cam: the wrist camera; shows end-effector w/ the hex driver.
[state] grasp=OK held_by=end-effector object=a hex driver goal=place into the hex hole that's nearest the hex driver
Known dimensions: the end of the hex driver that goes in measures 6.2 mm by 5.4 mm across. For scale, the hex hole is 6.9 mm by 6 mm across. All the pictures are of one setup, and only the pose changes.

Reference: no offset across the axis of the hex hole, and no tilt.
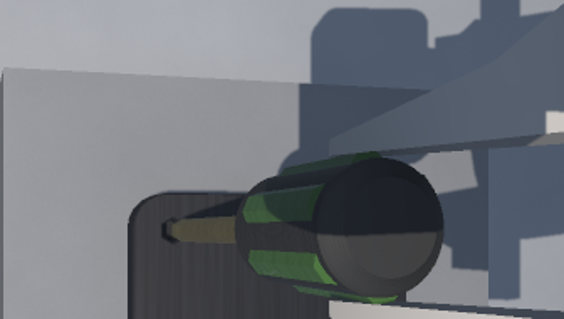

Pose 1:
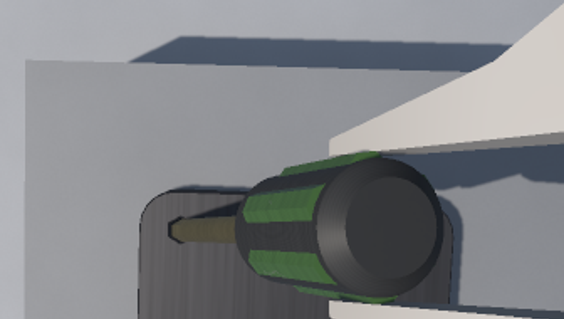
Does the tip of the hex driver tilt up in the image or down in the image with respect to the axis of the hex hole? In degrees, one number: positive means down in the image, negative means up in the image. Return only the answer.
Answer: 7
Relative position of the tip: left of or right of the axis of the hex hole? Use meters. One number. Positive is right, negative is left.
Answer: 0.0003
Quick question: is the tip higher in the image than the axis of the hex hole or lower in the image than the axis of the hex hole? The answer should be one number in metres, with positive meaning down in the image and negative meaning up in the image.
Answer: 0.0000
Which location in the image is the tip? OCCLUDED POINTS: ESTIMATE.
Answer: (181, 230)
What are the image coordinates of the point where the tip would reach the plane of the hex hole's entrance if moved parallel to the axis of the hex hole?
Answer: (181, 230)

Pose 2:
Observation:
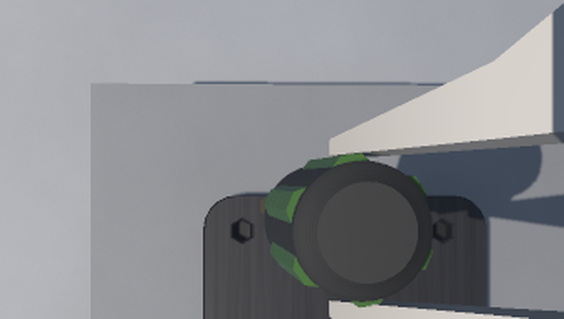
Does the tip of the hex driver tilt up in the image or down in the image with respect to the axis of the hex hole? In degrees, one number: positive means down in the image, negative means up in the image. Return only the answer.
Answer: -4
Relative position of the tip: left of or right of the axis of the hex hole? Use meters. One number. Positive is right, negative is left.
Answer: 0.0065
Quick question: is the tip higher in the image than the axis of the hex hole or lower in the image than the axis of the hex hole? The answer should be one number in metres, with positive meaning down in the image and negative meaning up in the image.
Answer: -0.0069
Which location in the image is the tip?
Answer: (269, 206)
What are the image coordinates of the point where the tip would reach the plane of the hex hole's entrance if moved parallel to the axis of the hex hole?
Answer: (263, 208)

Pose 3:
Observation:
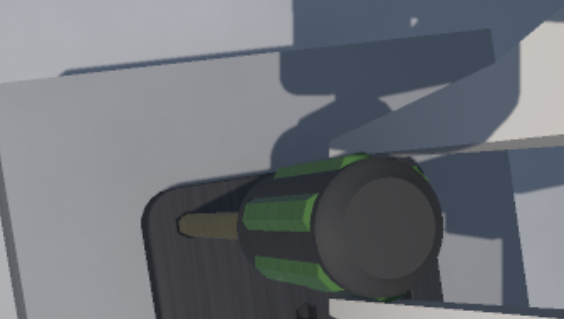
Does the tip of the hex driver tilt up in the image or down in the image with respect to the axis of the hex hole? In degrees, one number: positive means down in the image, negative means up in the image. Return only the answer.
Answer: -1
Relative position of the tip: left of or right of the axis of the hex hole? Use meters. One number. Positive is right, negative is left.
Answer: -0.0002
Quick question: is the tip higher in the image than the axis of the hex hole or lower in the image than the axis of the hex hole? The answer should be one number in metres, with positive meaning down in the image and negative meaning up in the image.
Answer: 0.0001
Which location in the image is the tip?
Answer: (188, 224)
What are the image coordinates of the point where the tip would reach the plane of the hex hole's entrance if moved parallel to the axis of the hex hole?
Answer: (188, 224)

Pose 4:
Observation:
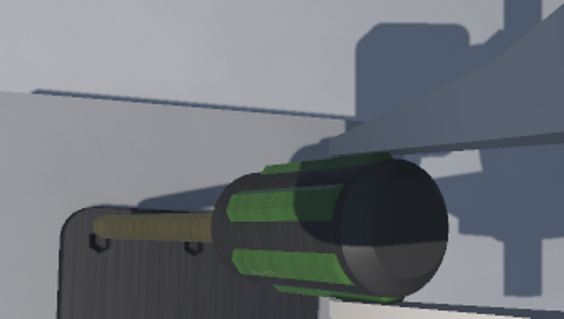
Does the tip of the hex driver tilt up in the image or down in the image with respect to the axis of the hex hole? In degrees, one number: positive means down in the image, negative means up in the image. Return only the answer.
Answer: 0
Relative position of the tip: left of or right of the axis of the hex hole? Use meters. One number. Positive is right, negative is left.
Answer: -0.0058
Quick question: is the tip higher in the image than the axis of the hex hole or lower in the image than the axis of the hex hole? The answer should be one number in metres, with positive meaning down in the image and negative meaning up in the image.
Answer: -0.0042
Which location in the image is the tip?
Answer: (101, 226)
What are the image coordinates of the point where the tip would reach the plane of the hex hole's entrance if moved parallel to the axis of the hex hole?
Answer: (81, 227)

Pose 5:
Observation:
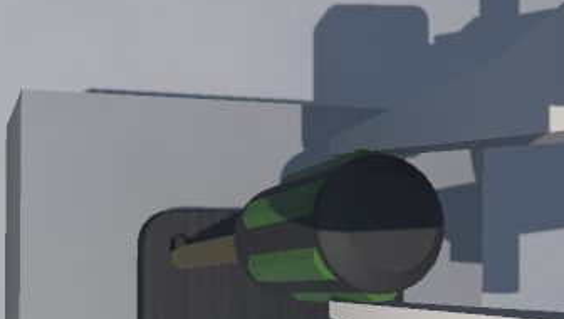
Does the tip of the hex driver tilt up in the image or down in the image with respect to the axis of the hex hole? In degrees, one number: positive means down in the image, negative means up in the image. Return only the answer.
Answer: 4
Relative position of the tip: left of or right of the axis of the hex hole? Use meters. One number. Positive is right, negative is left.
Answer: -0.0056
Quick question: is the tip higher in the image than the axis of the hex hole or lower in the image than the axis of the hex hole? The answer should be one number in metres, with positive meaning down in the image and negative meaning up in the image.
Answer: 0.0031
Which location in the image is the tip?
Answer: (180, 257)
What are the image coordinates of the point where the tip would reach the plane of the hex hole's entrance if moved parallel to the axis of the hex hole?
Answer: (163, 255)

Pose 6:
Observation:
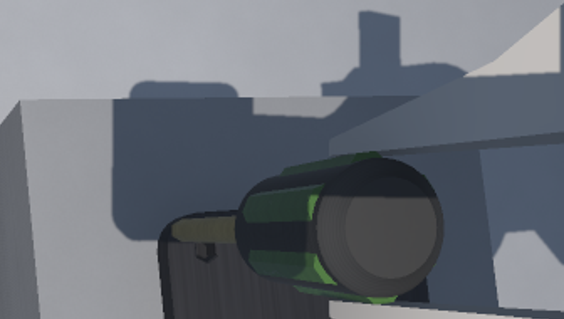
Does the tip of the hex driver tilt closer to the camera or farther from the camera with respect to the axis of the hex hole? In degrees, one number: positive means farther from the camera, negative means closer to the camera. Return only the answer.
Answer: 8
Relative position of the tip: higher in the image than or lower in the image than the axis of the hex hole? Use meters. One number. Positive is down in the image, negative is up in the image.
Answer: -0.0069
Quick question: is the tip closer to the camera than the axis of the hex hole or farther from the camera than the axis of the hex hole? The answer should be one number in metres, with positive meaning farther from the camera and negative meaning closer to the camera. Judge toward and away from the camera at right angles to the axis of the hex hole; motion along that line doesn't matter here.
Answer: -0.0076
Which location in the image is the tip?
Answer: (181, 230)
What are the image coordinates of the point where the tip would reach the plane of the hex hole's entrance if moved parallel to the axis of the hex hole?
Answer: (176, 231)
